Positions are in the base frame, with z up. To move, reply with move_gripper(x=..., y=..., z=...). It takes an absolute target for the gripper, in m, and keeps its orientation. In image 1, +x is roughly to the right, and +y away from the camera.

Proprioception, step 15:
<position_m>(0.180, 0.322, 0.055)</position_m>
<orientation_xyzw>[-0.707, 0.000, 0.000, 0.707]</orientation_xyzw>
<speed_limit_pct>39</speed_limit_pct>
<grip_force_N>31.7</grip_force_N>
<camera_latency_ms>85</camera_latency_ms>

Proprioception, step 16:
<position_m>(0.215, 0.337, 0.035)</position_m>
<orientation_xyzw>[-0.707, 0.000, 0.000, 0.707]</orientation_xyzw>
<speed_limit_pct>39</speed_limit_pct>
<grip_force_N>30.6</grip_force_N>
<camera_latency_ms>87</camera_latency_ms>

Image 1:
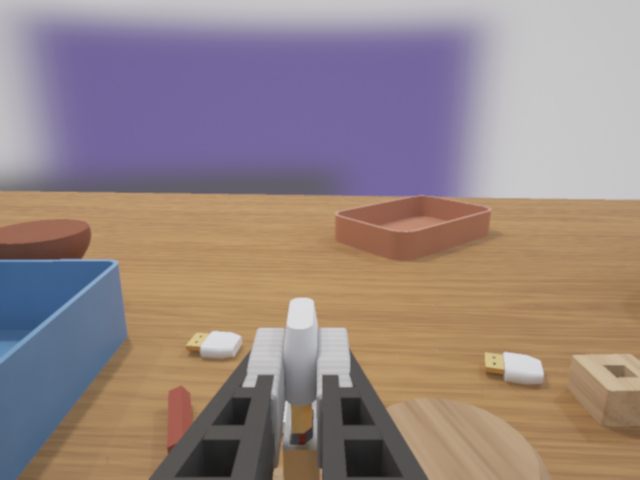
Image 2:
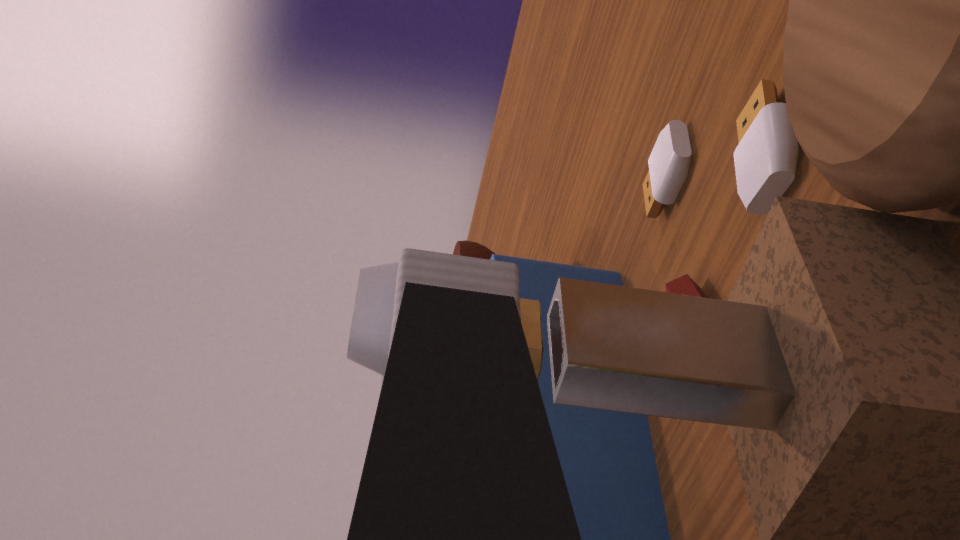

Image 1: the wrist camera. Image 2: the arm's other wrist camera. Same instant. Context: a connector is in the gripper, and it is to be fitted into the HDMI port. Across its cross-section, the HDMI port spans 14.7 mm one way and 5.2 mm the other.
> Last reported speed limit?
39%
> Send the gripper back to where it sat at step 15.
move_gripper(x=0.180, y=0.322, z=0.055)
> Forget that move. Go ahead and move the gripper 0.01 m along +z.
move_gripper(x=0.215, y=0.337, z=0.045)
